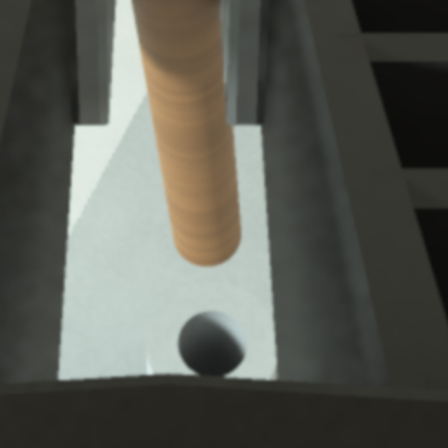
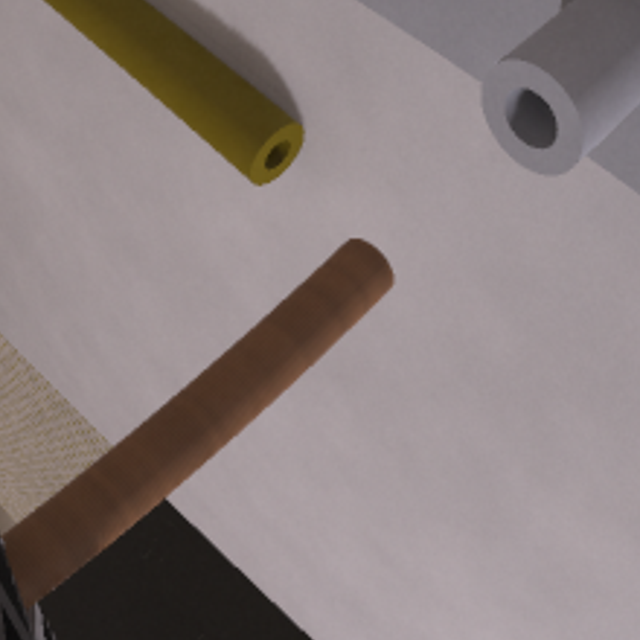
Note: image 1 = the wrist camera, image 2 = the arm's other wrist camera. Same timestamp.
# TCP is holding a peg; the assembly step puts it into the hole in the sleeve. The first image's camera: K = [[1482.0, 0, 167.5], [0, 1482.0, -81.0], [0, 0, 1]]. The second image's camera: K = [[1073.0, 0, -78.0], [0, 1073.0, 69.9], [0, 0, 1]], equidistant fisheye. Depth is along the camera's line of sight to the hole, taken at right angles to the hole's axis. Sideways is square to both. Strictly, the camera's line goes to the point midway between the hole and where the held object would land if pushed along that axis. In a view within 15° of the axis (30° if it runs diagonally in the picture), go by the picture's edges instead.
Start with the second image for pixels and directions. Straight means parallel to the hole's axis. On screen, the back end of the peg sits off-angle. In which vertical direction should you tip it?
Up
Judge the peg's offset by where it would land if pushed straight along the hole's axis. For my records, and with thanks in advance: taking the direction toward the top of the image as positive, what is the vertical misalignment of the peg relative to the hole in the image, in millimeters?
-0.9 mm
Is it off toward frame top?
No
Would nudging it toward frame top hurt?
No
